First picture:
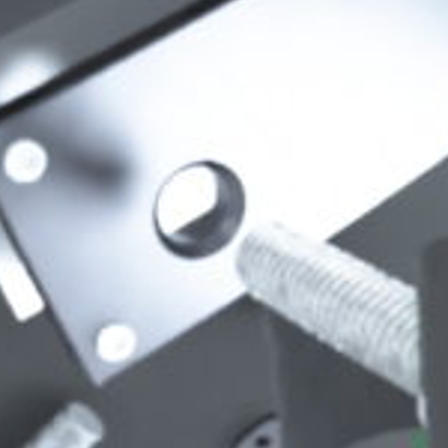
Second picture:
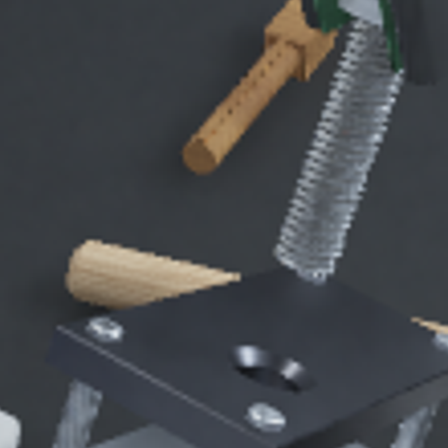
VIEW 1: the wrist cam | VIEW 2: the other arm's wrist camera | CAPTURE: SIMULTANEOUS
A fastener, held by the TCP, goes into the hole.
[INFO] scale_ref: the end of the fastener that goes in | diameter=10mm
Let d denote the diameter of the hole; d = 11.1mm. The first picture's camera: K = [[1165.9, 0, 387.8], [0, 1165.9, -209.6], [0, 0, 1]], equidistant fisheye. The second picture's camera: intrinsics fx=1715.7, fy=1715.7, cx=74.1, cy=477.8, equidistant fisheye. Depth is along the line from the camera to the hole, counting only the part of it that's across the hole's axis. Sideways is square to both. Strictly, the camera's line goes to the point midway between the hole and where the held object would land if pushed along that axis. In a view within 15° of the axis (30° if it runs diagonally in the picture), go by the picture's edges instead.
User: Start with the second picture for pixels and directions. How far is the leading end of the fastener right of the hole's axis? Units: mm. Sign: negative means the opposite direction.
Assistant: -1
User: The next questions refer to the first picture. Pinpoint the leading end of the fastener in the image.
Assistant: x=265, y=255
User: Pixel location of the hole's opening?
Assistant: x=201, y=210
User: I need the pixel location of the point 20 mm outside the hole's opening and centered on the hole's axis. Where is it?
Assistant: x=278, y=257
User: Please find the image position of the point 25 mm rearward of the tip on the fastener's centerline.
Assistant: x=387, y=327
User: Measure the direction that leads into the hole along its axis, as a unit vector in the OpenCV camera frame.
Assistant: [-0.61, 0.00, 0.80]
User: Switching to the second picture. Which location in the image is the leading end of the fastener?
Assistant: x=303, y=263
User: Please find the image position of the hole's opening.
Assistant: x=270, y=369
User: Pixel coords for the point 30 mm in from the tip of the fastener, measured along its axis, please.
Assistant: x=366, y=82
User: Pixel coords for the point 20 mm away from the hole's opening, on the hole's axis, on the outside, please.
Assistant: x=311, y=255
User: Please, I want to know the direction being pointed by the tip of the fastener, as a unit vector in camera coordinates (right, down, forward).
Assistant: [-0.27, 0.86, 0.44]
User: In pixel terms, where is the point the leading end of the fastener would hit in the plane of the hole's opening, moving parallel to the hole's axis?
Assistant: x=265, y=369
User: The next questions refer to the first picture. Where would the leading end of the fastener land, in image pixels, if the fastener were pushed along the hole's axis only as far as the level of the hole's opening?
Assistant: x=194, y=211
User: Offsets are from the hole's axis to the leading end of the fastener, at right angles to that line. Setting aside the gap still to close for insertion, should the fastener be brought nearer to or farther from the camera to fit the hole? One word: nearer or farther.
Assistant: farther
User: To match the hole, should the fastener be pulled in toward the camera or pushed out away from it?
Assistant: Pushed out
